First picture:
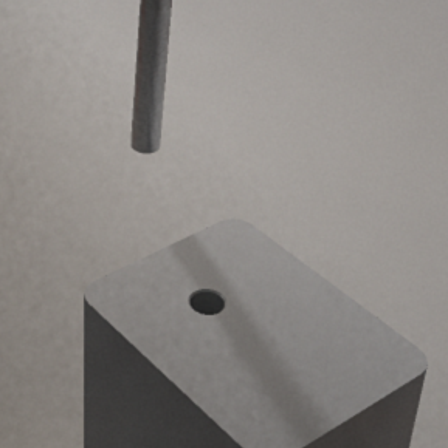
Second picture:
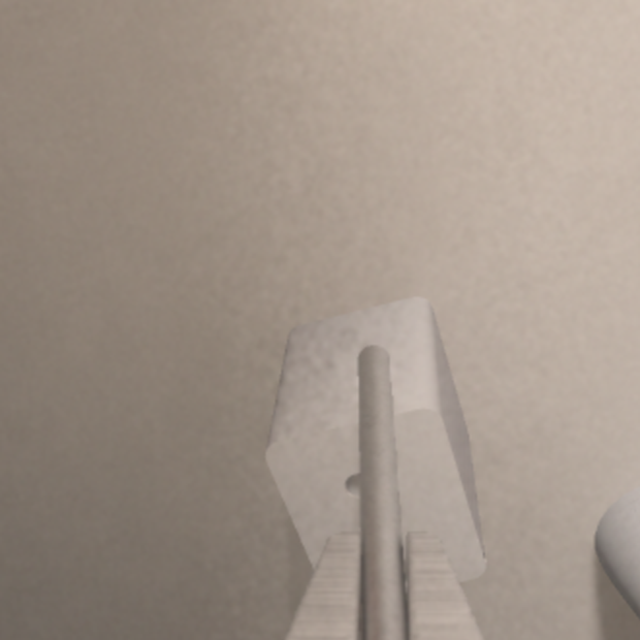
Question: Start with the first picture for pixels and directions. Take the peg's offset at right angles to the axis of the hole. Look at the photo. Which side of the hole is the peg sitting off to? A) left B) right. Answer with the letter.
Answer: A

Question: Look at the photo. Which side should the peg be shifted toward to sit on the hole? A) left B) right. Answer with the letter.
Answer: B

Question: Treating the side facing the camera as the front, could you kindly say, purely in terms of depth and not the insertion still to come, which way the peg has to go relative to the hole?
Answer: Toward the front

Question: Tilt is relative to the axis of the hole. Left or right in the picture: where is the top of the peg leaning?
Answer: Right

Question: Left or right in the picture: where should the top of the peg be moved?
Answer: Left

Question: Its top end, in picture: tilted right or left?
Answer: right
